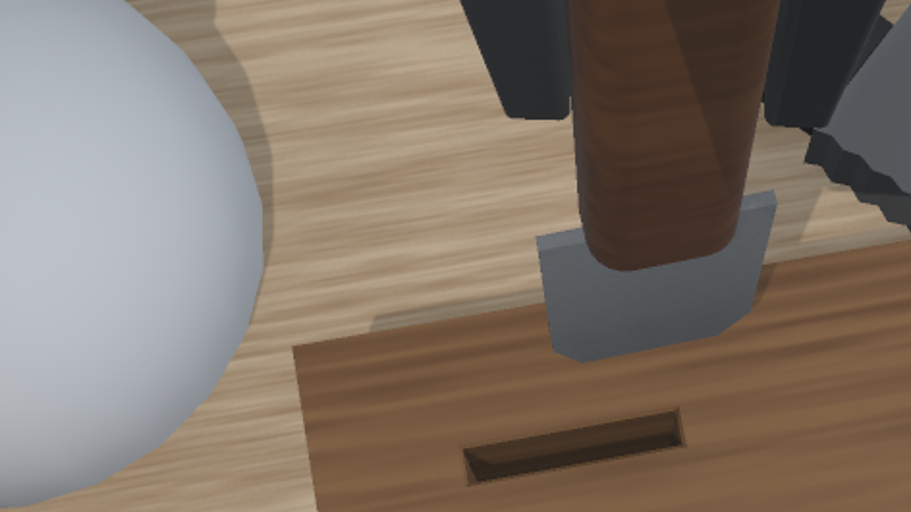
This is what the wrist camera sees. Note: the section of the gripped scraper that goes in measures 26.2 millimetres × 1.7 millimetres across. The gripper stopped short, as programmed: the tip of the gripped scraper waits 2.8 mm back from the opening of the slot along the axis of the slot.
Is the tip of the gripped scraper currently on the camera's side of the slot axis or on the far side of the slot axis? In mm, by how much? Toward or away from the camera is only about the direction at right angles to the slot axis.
Far side, 13.2 mm

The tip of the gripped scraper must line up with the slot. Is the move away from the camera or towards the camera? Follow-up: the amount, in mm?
Towards, 13.2 mm

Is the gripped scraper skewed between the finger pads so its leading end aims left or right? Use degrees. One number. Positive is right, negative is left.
-1

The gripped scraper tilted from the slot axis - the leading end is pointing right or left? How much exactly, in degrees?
0°

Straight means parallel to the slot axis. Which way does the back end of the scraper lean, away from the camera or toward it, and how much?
Away from the camera, 2 degrees.

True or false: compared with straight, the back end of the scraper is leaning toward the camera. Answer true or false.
false

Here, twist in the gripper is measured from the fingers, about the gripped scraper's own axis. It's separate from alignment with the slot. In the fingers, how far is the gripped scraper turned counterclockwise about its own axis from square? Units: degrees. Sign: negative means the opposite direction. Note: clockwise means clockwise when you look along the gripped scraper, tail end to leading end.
14

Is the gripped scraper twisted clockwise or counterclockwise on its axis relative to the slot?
Counterclockwise

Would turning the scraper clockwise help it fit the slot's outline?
Yes.

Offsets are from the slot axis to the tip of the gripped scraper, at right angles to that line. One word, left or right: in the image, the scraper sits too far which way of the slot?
right

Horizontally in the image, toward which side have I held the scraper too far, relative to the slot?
The right.
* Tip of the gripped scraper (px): [649, 346]
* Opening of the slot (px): [572, 446]
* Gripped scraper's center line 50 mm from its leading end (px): [659, 177]
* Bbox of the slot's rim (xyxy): [461, 409, 682, 483]
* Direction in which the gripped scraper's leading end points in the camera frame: [-0.04, 0.22, 0.97]
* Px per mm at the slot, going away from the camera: 7.2
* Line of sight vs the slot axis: 14°
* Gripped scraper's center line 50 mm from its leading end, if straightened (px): [662, 192]
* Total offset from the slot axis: 16.9 mm
